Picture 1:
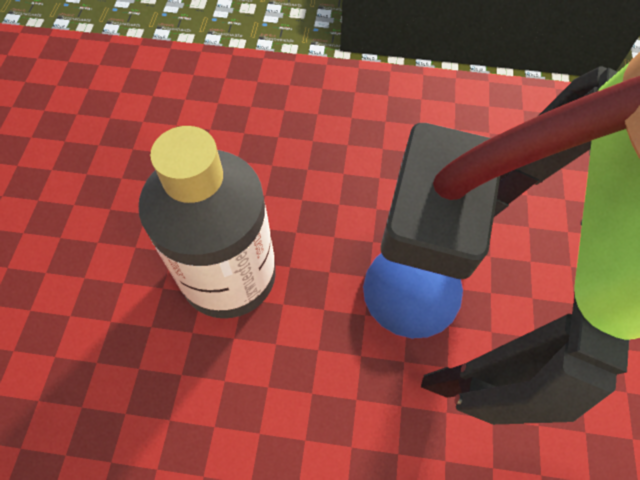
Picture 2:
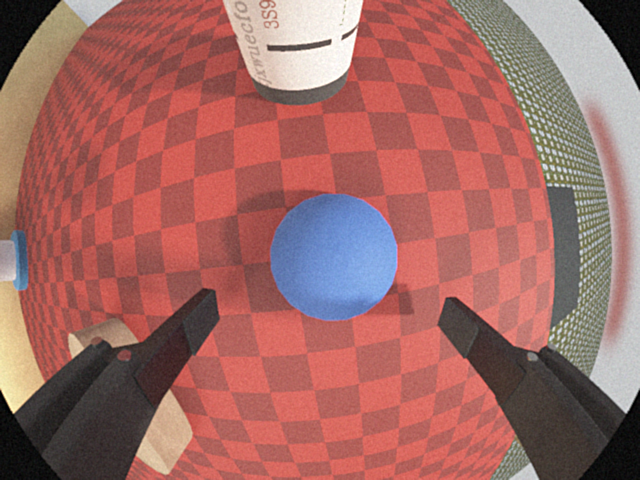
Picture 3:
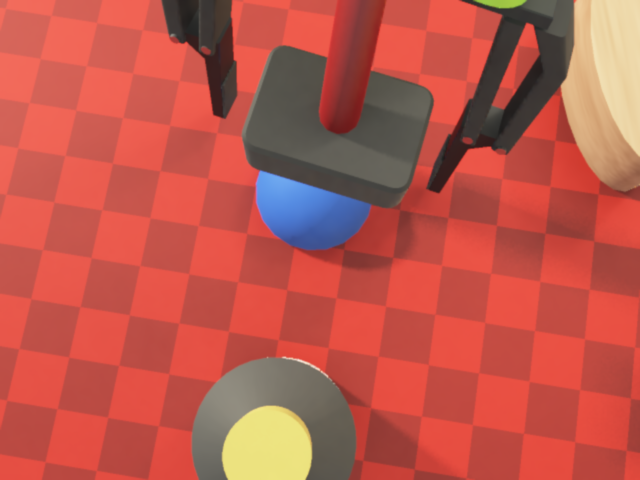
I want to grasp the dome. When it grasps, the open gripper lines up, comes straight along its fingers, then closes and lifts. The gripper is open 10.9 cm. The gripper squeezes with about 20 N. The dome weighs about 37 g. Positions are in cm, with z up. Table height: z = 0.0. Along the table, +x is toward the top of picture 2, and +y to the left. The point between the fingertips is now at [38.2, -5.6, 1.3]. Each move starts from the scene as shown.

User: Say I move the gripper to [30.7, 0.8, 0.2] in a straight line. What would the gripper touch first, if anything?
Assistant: The oval block

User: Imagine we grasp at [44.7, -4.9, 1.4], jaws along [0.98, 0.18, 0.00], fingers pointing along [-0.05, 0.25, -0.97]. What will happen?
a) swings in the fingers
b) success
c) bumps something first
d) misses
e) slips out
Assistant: c

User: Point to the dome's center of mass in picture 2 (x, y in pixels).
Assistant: [336, 258]

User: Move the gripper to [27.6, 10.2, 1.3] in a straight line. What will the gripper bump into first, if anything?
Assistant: The oval block

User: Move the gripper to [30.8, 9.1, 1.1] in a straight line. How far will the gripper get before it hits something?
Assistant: About 6.6 cm
